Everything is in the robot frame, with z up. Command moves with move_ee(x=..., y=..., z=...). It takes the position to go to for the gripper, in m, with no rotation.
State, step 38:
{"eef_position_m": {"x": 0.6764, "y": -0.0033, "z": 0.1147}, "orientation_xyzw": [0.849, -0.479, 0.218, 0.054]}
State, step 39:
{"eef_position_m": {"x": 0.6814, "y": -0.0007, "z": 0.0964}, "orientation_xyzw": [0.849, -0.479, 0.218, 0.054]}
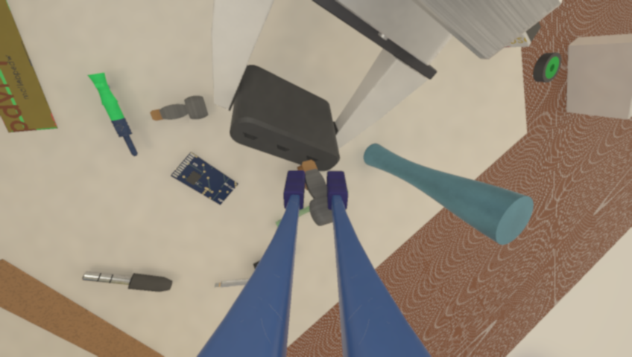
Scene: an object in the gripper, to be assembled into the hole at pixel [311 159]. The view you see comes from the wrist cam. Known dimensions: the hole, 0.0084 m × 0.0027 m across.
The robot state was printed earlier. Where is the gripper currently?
{"x": 0.6814, "y": -0.0007, "z": 0.0964}
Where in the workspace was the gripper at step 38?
{"x": 0.6764, "y": -0.0033, "z": 0.1147}
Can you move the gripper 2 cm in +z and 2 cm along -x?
move_ee(x=0.6614, y=-0.0007, z=0.1164)
